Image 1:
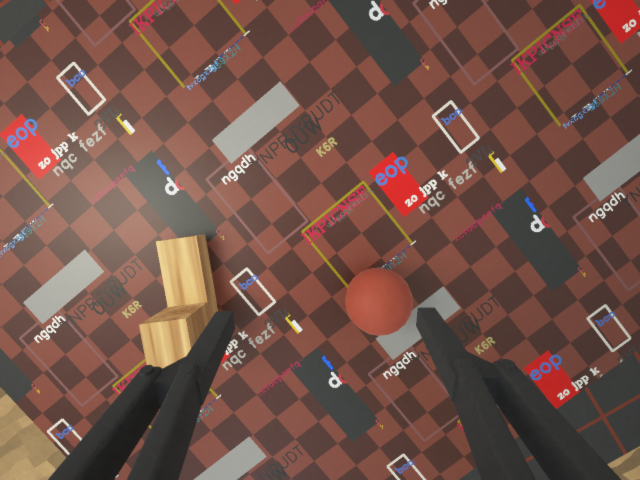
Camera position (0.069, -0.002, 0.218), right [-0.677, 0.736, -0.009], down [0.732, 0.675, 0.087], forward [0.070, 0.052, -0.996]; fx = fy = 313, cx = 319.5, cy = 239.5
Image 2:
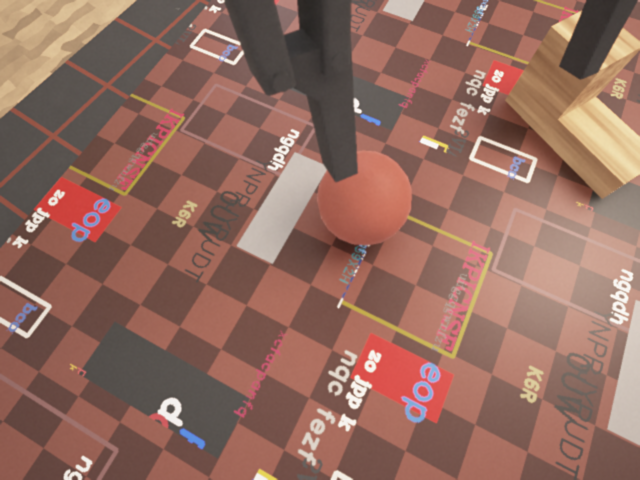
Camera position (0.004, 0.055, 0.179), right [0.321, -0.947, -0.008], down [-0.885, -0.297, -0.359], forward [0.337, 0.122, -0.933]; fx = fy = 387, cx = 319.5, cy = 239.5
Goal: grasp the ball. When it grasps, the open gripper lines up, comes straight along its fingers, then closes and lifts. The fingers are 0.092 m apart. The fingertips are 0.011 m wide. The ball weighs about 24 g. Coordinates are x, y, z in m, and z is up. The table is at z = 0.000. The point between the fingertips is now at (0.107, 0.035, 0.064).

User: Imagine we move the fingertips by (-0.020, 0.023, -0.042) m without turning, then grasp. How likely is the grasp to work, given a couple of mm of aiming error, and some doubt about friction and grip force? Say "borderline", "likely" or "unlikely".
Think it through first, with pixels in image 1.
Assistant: Open fingertips: (300, 299) and (445, 296)
Their height above the table: 0.022 m
Way in: clear.
The fingers overlap it by 0.021 m from their tips.
Width at the pads: 0.042 m
Once gripped, the pads press on it about 5° from head-on.
Weight: about 24 g
Center of mass: (378, 300)
The pads can hold that.
Answer: likely
